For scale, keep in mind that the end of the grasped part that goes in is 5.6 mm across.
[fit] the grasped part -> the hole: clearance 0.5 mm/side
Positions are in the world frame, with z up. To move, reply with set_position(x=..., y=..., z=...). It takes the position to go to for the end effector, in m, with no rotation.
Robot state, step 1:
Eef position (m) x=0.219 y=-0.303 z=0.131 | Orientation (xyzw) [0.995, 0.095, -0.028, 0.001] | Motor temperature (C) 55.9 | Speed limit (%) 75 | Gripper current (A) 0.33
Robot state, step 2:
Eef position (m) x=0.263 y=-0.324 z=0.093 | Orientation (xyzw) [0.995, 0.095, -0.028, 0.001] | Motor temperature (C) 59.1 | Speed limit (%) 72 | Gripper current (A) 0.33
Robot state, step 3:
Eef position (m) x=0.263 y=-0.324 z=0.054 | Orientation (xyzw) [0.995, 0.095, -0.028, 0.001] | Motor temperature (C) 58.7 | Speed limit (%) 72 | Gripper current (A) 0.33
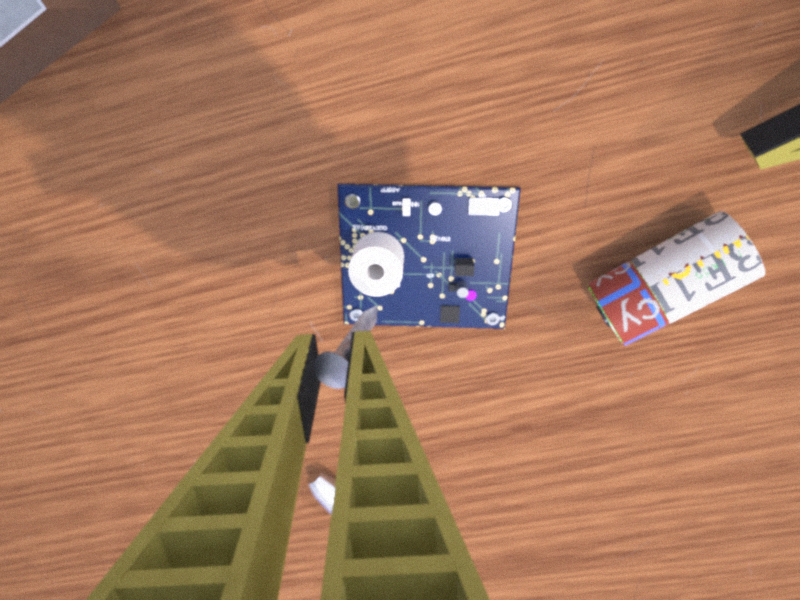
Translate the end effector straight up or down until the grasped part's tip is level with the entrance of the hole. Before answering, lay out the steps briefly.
Now at x=0.263 y=-0.324 z=0.054
Move by x=0.000 y=0.000 z=-0.008
x: 0.263 + 0.000 = 0.263
y: -0.324 + 0.000 = -0.324
z: 0.054 - 0.008 = 0.046
So: set_position(x=0.263, y=-0.324, z=0.046)

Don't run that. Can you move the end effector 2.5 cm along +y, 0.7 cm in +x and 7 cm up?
set_position(x=0.270, y=-0.299, z=0.124)

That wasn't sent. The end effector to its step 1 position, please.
set_position(x=0.219, y=-0.303, z=0.131)
